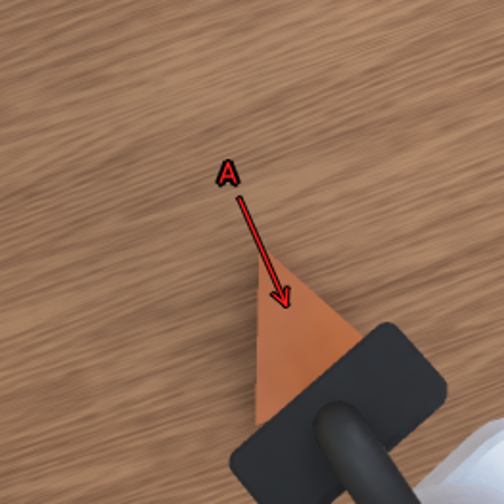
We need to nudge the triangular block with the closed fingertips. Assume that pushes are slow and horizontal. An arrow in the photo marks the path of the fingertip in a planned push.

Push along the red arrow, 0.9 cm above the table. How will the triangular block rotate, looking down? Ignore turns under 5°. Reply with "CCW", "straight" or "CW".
straight
